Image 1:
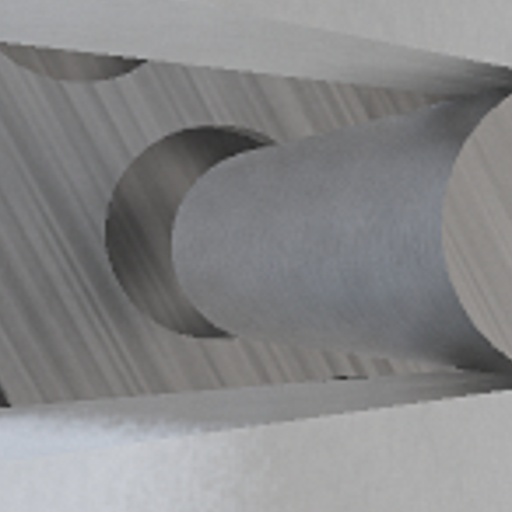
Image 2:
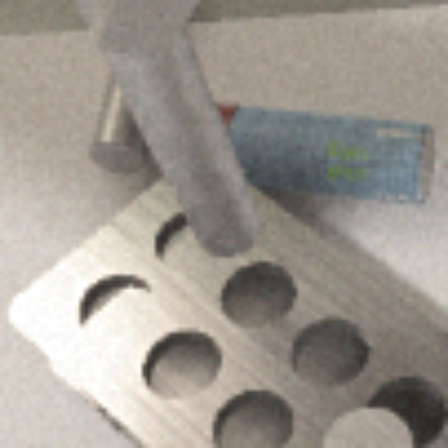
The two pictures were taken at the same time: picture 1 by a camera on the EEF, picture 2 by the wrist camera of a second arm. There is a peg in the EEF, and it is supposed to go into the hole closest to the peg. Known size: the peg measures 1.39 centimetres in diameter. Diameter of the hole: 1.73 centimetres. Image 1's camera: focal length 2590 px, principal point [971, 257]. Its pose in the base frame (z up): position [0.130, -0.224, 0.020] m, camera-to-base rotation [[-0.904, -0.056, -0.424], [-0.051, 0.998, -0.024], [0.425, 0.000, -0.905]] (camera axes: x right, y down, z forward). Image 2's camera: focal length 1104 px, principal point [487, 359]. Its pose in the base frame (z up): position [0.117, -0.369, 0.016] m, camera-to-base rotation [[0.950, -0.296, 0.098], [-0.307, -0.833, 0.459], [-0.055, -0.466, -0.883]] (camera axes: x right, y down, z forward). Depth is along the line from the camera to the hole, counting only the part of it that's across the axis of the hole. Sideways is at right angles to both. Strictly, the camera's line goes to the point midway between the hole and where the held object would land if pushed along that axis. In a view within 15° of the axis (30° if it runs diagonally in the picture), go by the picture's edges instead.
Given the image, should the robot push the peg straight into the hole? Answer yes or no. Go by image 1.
Yes. It's lined up and straight, so slide it straight in.
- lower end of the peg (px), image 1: [271, 245]
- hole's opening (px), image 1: [218, 232]
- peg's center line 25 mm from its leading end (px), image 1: [343, 241]
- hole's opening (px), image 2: [258, 294]
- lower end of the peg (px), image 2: [229, 228]
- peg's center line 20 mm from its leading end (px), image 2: [202, 169]
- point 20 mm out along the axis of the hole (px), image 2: [235, 244]
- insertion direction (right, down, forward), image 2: [0.05, 0.47, 0.88]
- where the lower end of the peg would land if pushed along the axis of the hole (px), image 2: [257, 290]
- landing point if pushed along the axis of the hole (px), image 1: [217, 246]

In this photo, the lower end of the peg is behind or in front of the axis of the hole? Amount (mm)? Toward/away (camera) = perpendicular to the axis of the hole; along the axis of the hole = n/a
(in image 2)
1.2 mm behind
